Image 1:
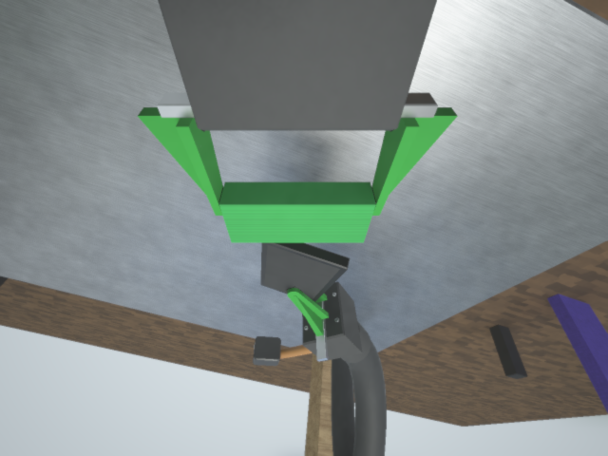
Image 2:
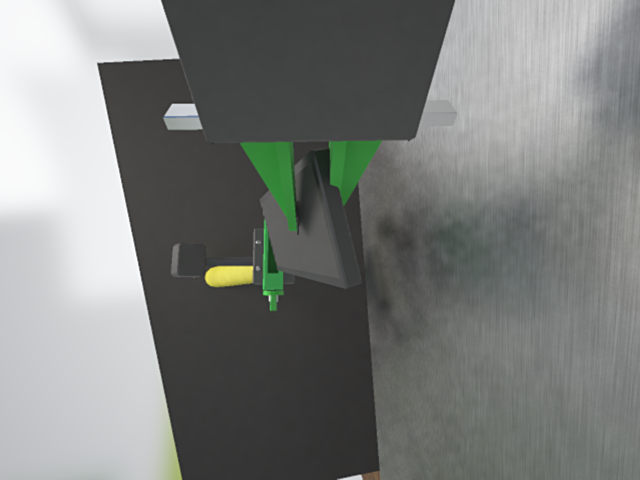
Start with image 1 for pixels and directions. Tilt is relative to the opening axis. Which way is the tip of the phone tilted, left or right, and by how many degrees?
Right, 8.0 degrees

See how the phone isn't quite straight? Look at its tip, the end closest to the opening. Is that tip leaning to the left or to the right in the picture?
Right

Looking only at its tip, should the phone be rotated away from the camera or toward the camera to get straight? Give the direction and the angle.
Away from the camera, 12.8°
